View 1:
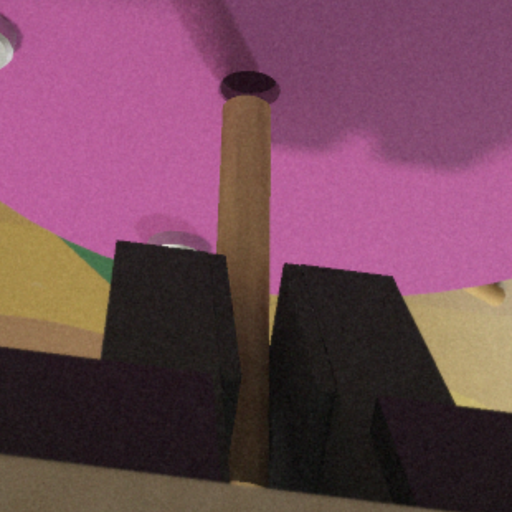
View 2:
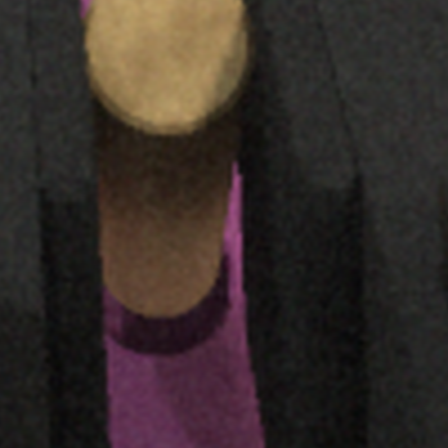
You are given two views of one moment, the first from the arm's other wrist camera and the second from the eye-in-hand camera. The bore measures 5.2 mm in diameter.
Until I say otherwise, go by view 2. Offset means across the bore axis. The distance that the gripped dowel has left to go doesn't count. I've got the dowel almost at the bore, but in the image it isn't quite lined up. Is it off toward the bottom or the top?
top
